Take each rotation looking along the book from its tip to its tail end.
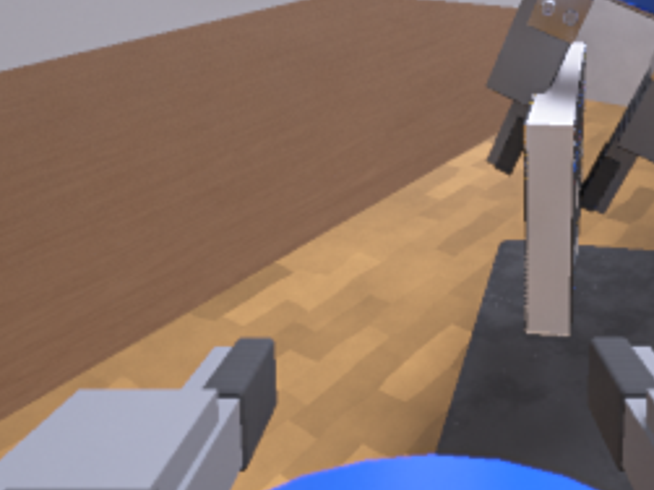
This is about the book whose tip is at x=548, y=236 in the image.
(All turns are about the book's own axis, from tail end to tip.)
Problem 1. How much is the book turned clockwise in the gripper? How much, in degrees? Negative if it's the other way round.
-24

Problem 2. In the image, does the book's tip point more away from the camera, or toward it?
toward
